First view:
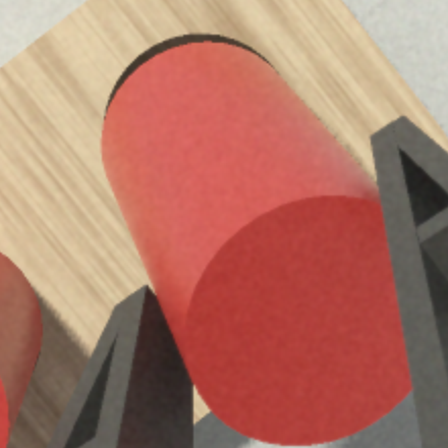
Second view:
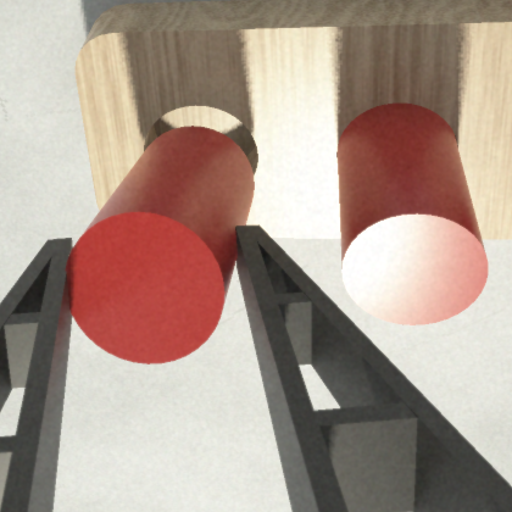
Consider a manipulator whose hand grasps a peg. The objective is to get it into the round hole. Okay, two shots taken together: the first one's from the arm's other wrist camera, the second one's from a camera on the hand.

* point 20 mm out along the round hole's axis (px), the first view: x=203, y=151
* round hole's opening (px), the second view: x=200, y=155
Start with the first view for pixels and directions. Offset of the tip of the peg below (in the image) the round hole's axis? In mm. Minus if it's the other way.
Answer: -0.1
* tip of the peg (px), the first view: x=201, y=138
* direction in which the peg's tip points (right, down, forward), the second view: [0.15, -0.22, 0.96]
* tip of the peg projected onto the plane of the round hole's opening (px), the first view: x=200, y=128
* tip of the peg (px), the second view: x=195, y=183
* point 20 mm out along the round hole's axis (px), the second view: x=188, y=217
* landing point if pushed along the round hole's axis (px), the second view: x=200, y=156
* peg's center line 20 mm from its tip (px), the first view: x=243, y=204
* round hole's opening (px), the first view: x=200, y=129
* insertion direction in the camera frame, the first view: [-0.11, -0.02, 0.99]
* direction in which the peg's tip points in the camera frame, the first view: [-0.30, -0.23, 0.93]
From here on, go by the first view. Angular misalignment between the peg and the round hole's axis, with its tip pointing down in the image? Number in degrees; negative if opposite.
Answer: -12.4
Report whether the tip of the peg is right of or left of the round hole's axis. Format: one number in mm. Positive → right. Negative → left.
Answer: 0.0
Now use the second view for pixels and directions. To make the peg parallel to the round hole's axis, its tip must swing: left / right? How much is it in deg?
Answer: left, 5.0°
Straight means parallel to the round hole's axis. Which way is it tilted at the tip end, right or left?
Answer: right
